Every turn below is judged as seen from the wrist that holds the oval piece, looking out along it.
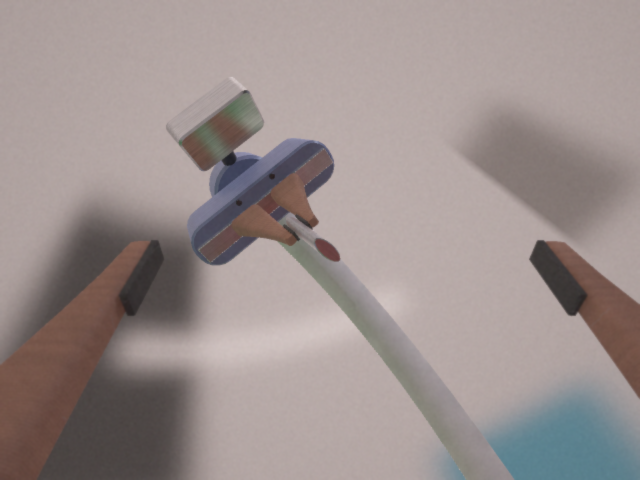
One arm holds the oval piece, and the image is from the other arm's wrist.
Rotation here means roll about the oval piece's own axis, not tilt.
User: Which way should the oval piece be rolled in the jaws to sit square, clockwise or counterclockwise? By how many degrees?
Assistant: Counterclockwise, 11.3°

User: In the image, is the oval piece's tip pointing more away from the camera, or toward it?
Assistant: Toward
